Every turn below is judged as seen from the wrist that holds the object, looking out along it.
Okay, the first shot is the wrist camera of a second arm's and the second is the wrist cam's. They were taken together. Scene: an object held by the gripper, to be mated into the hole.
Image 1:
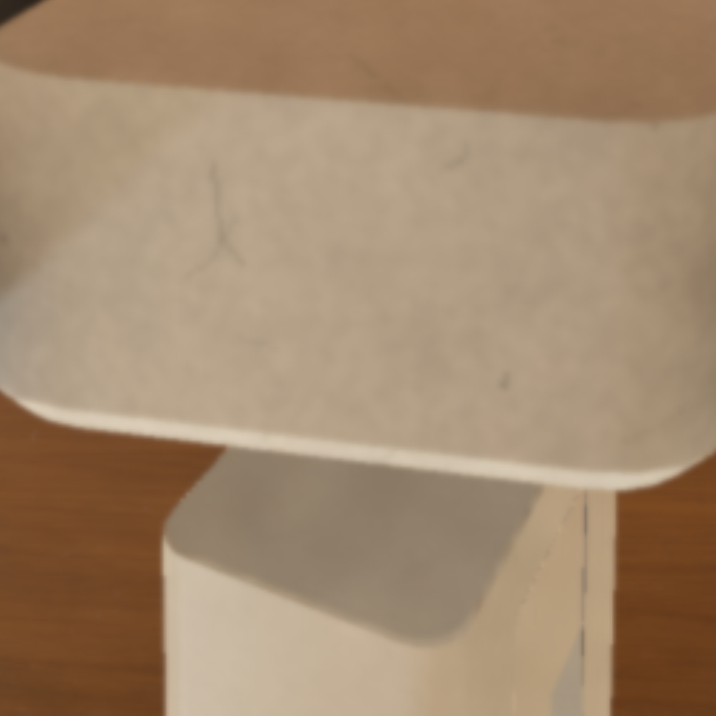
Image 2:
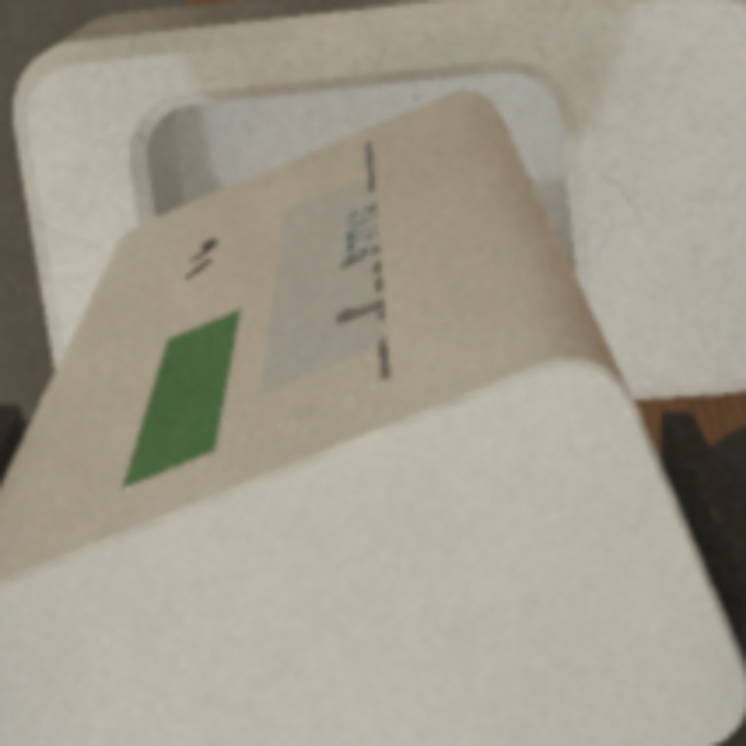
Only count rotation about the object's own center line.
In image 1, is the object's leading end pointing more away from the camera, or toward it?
Toward

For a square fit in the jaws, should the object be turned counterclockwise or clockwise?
Clockwise

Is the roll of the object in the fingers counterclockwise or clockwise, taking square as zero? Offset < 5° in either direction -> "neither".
Counterclockwise
